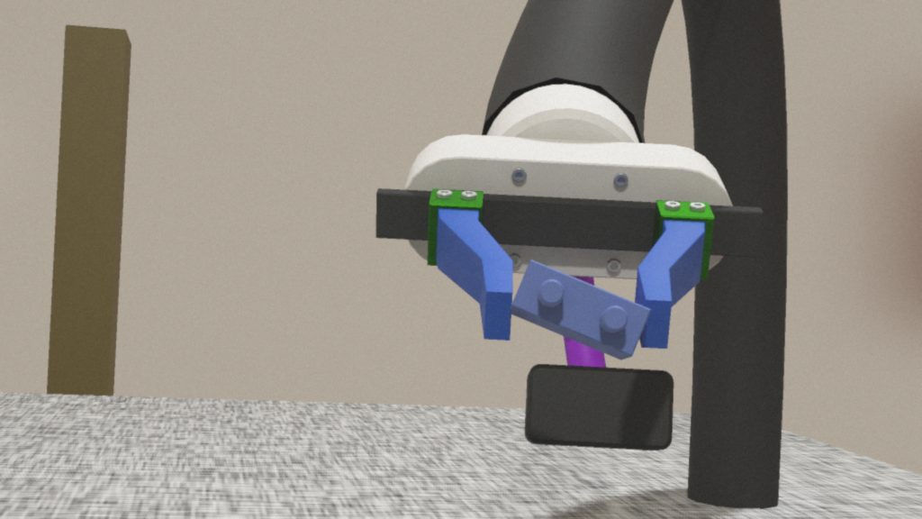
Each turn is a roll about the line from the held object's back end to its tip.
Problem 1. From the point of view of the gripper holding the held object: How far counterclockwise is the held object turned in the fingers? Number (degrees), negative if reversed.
20
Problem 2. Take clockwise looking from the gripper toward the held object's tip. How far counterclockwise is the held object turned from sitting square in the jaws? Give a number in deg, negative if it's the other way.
20
